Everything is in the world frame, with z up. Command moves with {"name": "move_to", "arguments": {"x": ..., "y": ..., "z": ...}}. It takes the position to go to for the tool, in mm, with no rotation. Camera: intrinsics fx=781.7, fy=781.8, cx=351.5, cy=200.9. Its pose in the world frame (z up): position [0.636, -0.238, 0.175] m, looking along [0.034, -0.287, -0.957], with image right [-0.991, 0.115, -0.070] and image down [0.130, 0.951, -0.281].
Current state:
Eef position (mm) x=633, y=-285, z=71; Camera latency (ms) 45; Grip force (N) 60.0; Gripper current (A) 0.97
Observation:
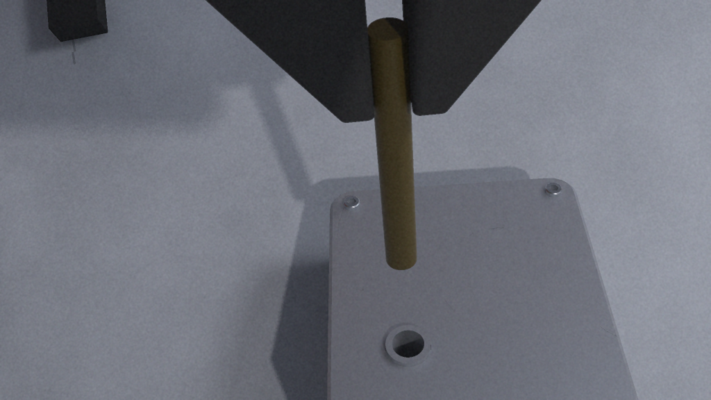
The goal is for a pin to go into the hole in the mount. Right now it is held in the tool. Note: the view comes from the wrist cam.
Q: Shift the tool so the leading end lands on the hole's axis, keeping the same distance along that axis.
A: {"name": "move_to", "arguments": {"x": 633, "y": -287, "z": 70}}

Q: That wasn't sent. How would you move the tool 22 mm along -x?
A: {"name": "move_to", "arguments": {"x": 611, "y": -285, "z": 71}}

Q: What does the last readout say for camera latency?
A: 45 ms
